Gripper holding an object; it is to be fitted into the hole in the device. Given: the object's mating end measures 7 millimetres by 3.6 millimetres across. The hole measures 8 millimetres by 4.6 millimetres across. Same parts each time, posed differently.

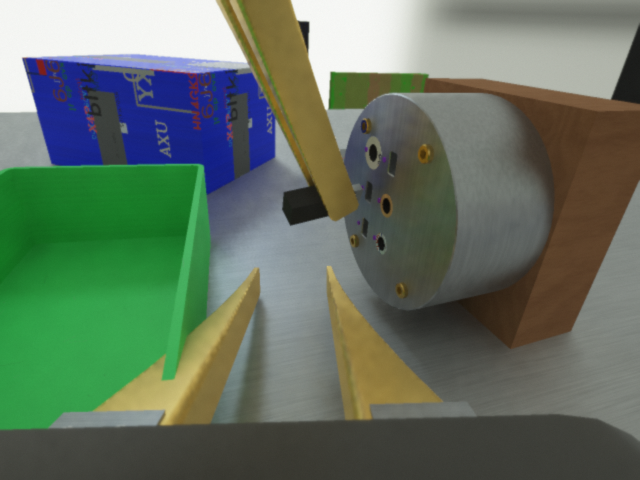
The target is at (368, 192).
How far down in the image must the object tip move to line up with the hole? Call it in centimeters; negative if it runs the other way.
0.04
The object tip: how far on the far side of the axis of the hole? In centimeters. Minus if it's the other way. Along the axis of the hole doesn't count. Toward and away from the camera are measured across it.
0.36
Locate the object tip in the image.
(359, 192)
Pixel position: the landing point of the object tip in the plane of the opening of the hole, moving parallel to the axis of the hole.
(364, 191)
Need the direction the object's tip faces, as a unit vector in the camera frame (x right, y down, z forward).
[0.91, -0.25, 0.34]

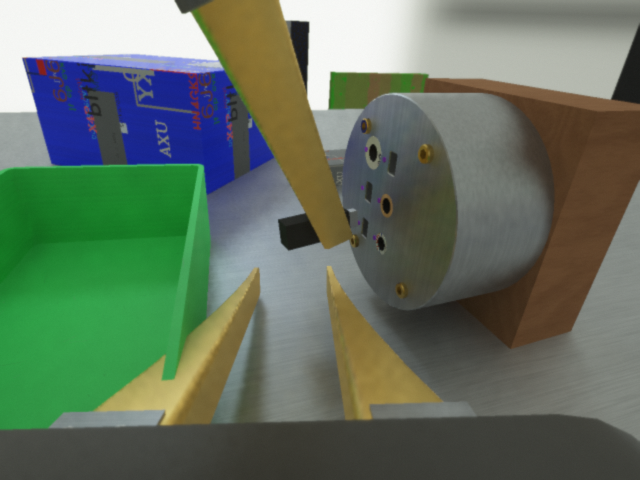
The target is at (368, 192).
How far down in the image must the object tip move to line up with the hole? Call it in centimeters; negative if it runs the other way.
-0.97
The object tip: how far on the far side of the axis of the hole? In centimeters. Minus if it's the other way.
0.44
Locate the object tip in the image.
(355, 217)
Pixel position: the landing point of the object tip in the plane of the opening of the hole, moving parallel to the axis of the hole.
(366, 215)
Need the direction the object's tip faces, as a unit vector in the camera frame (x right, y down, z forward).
[0.90, -0.23, 0.36]

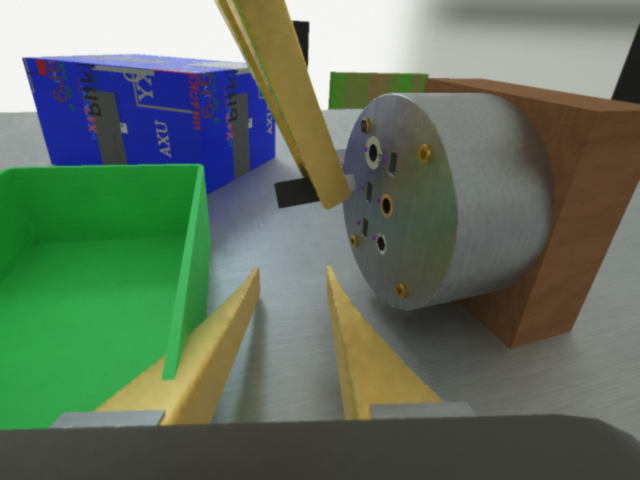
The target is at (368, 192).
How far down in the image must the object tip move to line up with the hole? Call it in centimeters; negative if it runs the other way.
0.47
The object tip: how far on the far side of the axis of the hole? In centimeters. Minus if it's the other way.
0.52
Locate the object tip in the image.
(353, 182)
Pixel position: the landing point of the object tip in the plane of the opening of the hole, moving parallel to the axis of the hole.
(362, 181)
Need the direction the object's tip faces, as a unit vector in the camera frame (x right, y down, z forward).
[0.95, -0.20, 0.24]
